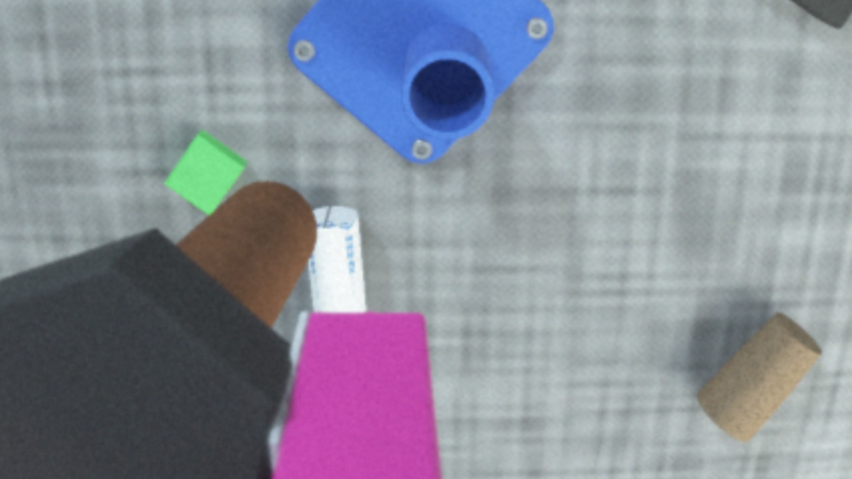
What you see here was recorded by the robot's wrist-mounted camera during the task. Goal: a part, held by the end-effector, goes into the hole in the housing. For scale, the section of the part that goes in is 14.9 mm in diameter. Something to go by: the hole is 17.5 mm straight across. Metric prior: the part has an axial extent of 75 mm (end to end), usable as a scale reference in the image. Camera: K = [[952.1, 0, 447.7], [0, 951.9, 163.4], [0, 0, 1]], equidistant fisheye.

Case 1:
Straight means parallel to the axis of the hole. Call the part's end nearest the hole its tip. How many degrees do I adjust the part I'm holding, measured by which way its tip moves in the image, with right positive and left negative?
-3°
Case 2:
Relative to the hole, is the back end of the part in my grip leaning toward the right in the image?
No
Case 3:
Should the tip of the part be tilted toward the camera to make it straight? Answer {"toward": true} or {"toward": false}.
{"toward": true}
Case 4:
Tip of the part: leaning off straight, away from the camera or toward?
Away
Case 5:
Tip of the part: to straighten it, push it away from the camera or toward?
Toward
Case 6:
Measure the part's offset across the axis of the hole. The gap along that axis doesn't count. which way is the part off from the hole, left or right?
left
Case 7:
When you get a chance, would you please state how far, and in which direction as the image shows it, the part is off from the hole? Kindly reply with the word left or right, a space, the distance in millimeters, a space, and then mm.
left 27 mm
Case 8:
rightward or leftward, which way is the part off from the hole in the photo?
leftward
